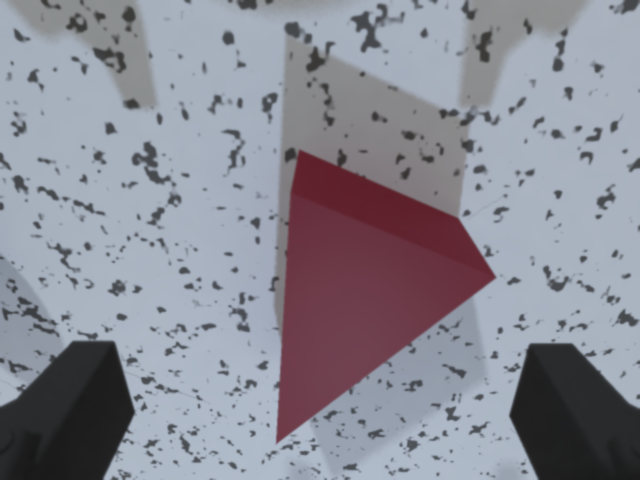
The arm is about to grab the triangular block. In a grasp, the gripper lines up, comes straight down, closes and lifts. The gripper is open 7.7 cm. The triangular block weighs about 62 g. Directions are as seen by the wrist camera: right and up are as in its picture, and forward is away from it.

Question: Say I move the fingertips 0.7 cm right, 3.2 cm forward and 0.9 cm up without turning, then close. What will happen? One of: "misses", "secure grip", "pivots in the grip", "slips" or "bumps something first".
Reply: secure grip

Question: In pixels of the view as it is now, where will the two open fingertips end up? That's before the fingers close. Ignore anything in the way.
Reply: (205, 307) and (489, 308)

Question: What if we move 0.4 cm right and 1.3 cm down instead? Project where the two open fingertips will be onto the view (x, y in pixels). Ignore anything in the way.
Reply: (146, 443) and (538, 446)

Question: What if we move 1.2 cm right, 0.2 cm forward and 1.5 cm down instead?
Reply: (189, 448) and (572, 452)

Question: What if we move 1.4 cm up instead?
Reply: (126, 307) and (518, 308)

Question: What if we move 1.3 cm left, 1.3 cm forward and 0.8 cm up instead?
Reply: (94, 325) and (435, 327)

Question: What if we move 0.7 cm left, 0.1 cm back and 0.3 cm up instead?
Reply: (87, 367) and (484, 370)
